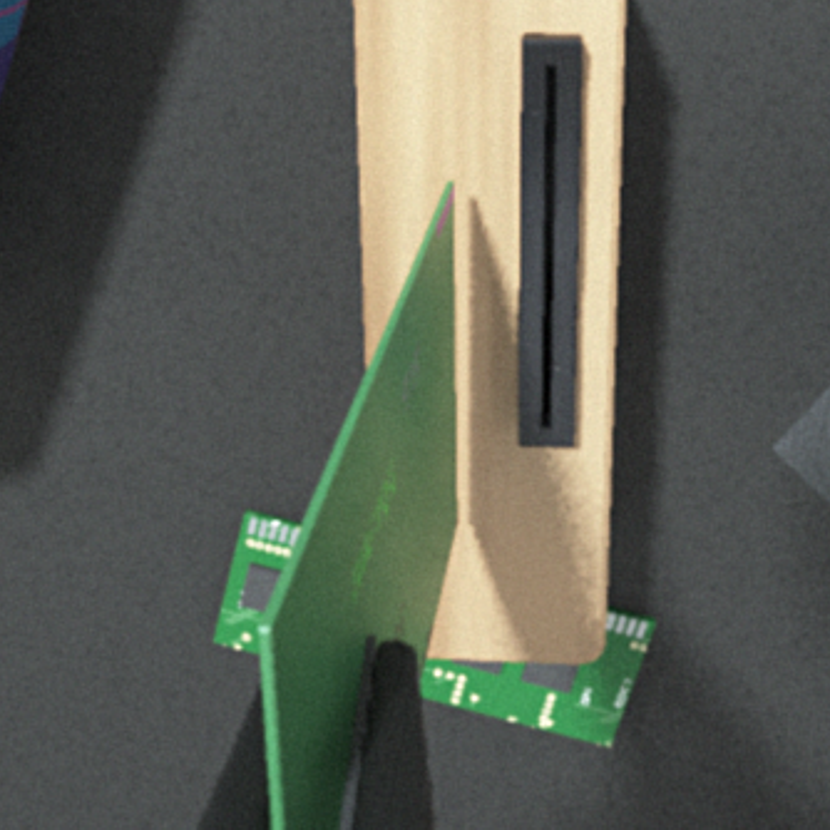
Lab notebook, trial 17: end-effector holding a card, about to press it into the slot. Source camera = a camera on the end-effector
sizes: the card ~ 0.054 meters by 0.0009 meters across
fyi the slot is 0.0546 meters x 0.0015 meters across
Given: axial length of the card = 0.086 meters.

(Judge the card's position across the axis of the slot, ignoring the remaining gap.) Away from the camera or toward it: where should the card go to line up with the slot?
Toward it
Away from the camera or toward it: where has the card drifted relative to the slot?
Away from it
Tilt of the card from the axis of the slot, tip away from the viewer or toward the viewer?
Toward
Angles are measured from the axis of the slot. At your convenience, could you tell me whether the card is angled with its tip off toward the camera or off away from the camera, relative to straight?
Toward
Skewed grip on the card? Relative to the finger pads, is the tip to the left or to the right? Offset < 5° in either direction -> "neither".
Right
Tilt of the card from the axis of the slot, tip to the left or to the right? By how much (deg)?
Right, 3°
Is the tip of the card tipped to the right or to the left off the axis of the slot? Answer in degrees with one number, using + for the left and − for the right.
-3
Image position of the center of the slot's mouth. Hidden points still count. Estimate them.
[548, 255]
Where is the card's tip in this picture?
[453, 358]
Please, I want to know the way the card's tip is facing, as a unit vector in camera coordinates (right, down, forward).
[0.12, -0.30, 0.95]
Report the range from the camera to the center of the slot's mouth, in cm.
17.6 cm
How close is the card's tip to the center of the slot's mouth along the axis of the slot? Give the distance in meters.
0.003 m
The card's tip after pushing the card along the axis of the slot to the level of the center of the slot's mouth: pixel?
[455, 347]
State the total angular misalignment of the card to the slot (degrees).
4°
